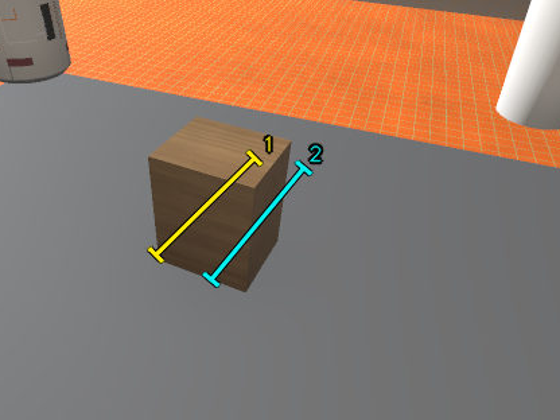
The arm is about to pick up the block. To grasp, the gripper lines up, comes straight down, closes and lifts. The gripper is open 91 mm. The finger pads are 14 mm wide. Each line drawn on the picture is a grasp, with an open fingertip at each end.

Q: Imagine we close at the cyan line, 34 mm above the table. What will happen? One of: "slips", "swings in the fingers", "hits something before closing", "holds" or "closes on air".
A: holds
